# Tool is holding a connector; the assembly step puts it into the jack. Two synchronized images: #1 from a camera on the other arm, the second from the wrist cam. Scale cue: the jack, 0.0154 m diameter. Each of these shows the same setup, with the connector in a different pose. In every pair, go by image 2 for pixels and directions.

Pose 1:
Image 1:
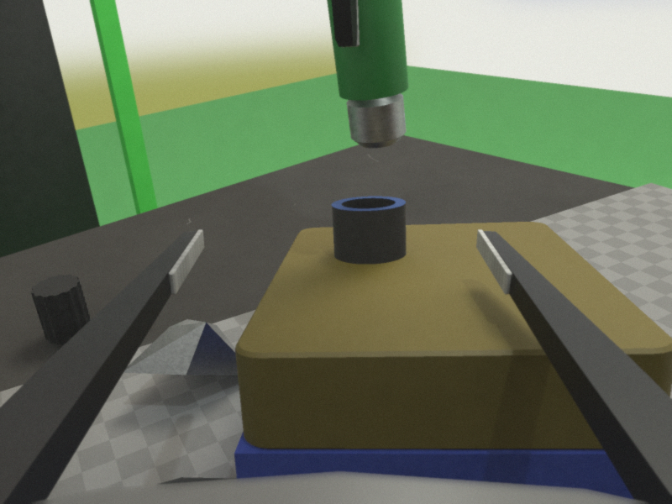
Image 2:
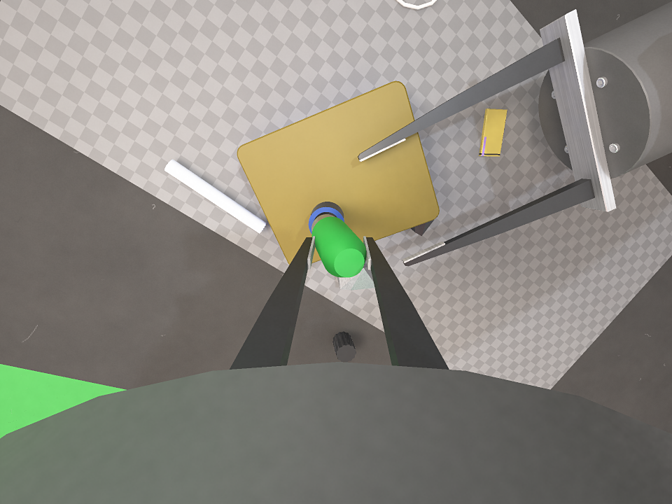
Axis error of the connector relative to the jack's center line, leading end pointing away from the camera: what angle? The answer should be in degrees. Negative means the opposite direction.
2
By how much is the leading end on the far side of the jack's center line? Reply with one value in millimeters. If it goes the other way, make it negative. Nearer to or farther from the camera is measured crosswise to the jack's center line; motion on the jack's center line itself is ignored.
-3.7
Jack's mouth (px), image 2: (326, 224)

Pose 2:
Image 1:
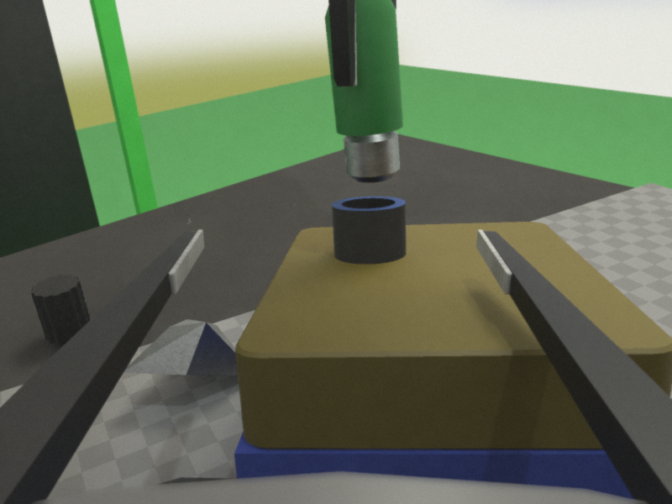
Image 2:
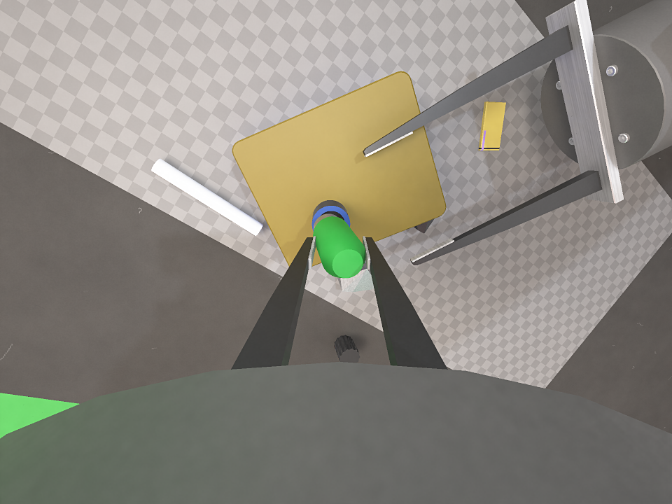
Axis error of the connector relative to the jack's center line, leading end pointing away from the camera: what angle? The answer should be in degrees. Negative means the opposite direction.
-1
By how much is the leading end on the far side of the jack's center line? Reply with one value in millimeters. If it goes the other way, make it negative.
-1.1
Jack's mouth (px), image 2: (331, 224)
